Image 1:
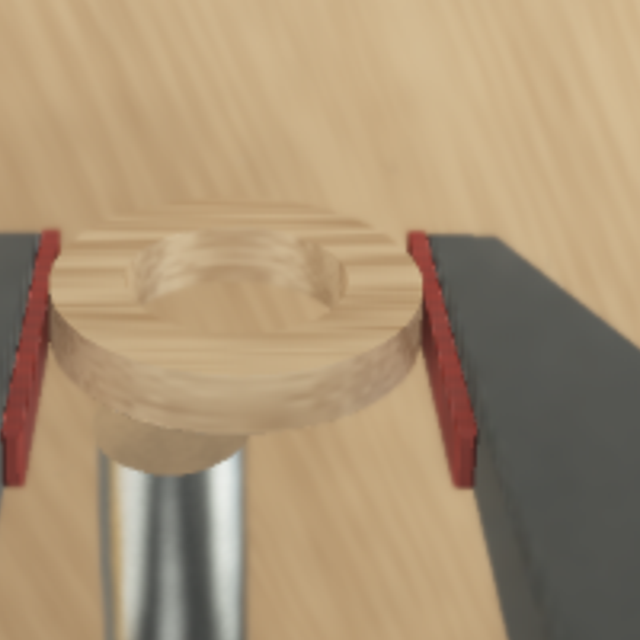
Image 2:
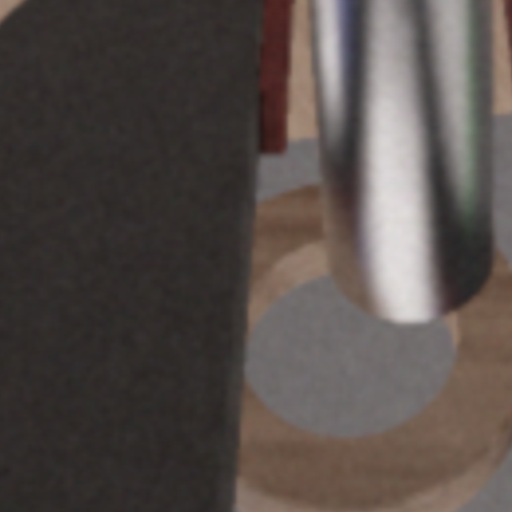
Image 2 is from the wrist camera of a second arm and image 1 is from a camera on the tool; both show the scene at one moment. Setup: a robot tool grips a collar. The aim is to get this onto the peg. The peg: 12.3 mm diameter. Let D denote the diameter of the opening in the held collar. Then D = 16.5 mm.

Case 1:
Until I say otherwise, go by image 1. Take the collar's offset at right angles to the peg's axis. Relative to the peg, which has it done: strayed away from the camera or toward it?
toward

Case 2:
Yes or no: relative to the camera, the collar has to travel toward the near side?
No

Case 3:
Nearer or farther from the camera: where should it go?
farther

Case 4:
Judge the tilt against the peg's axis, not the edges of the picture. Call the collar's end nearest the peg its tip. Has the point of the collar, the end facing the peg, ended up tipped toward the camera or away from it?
Toward the camera

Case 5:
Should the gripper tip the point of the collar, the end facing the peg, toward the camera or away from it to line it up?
Away from it

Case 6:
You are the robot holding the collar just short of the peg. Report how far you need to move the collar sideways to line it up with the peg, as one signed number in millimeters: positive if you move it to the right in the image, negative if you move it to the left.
-4.9 mm

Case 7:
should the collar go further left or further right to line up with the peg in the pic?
further left

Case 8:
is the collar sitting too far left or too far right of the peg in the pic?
too far right
